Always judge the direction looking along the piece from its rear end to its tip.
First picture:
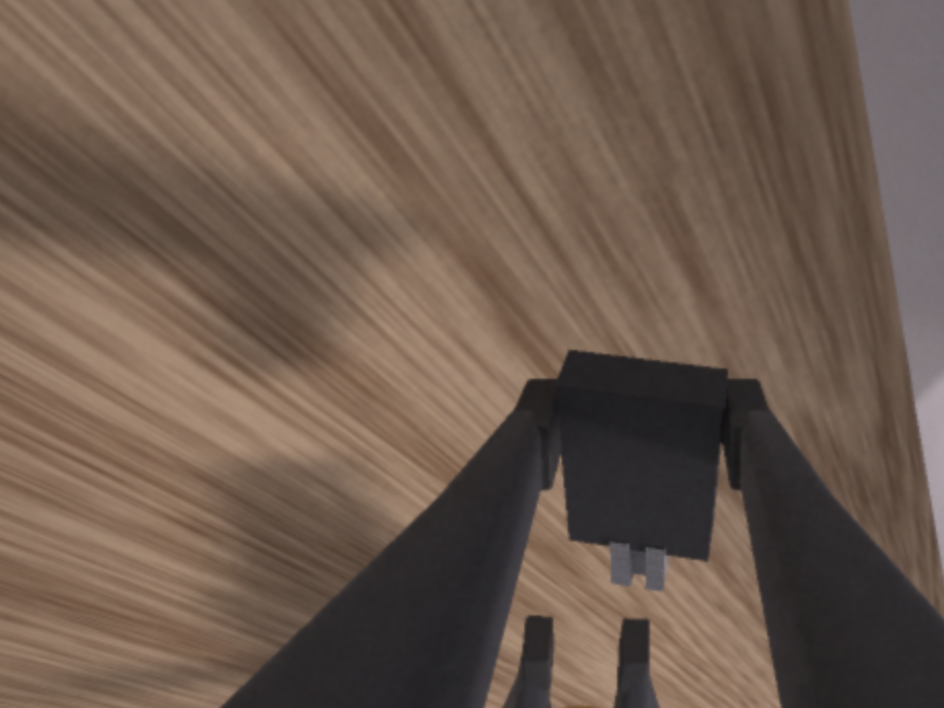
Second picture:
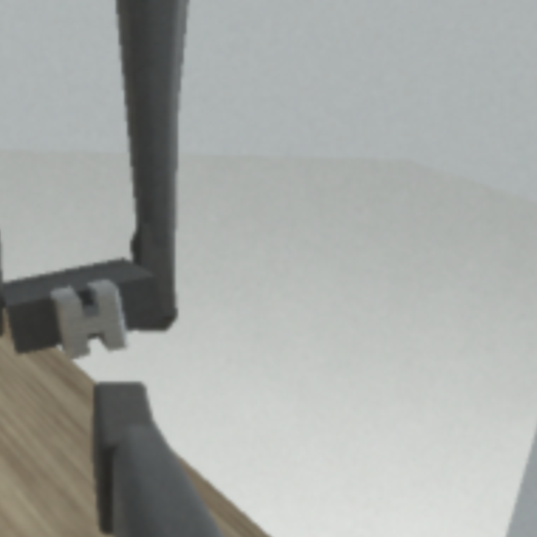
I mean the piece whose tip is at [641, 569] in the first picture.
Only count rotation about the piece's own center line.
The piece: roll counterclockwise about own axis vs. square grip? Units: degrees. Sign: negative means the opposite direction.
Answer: -10
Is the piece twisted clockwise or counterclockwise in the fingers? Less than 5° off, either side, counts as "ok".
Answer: clockwise
